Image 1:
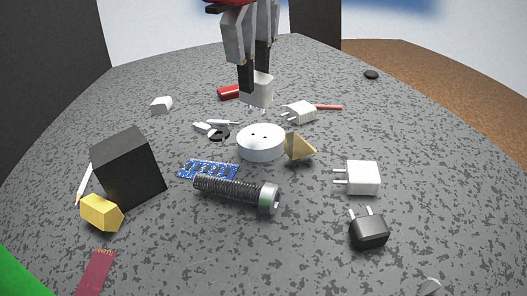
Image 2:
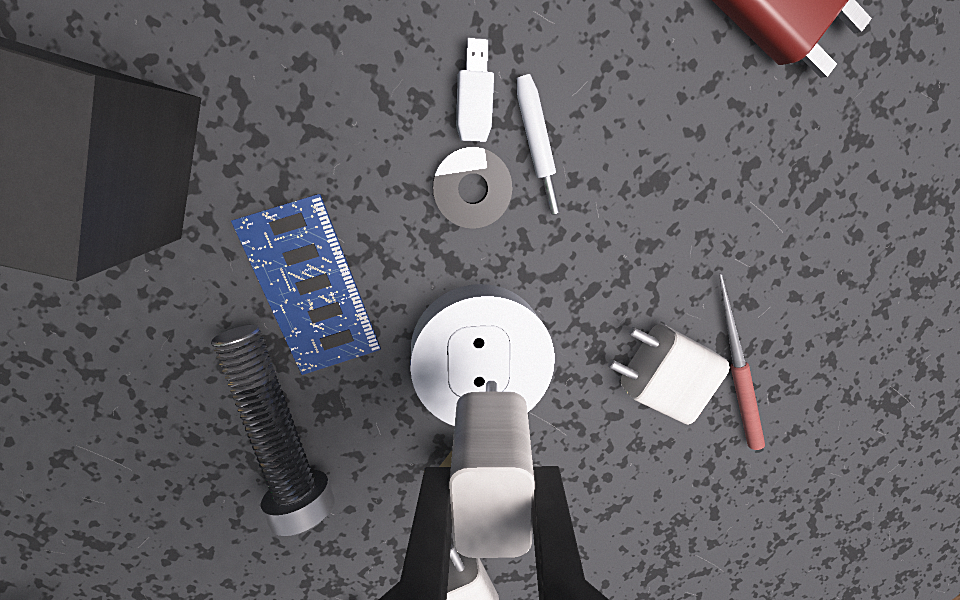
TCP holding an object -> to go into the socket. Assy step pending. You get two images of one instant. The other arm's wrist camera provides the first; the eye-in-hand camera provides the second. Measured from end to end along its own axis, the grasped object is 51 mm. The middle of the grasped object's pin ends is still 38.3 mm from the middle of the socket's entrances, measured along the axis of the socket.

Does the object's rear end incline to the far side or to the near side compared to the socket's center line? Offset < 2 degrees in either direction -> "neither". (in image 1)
near side
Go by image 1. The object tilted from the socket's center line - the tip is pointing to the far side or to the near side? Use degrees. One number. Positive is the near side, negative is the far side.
-13
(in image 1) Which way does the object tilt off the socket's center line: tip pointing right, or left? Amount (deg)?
left, 4 degrees
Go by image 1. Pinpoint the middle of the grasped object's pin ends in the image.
(256, 110)
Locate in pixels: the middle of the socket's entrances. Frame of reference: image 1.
(258, 135)
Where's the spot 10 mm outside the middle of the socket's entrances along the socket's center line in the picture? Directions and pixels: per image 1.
(258, 129)
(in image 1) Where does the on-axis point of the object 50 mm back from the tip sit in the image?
(255, 76)
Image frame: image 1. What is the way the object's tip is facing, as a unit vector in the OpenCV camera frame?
[-0.01, 0.67, 0.74]
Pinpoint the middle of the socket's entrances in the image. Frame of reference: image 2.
(479, 362)
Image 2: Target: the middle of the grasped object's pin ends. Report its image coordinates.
(491, 404)
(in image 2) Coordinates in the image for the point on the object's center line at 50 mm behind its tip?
(492, 515)
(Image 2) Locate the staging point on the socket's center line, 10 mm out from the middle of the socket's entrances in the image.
(482, 372)
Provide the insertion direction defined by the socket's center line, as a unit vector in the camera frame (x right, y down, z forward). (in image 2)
[-0.15, -0.30, 0.94]
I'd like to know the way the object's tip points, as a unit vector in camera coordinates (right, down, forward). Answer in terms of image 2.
[0.00, -0.47, 0.88]
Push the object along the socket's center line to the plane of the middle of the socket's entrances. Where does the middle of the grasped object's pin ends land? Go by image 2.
(479, 362)
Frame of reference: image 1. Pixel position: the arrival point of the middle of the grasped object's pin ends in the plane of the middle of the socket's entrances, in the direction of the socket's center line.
(258, 135)
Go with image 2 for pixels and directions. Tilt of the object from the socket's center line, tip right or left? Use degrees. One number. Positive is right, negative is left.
11
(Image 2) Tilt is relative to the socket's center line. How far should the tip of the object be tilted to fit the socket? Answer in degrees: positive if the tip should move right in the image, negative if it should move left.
-11°
